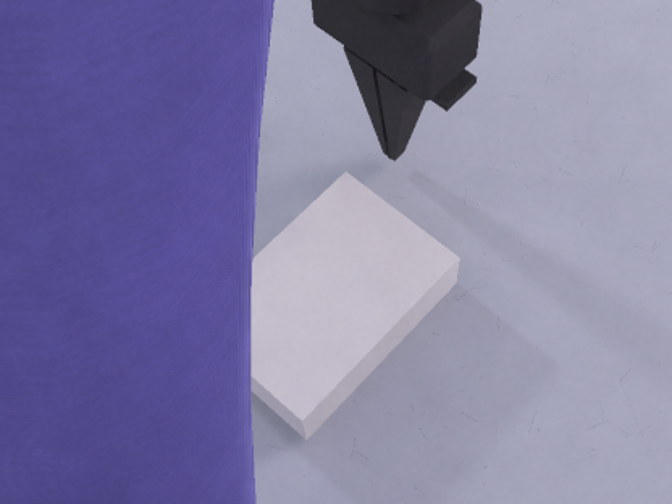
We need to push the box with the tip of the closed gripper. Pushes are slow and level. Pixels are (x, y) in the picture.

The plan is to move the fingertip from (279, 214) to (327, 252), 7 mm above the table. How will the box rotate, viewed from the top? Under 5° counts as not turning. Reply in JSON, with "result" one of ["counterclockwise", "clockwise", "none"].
{"result": "clockwise"}
